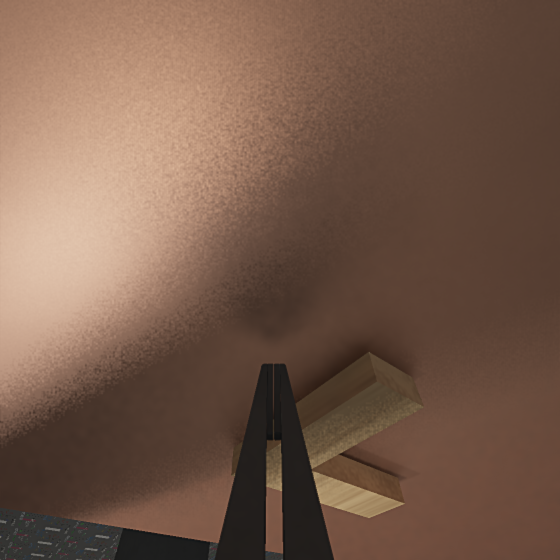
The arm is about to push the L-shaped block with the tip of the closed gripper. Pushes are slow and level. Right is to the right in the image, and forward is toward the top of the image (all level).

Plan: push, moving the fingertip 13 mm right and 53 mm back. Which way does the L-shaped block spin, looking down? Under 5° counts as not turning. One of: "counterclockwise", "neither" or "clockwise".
neither
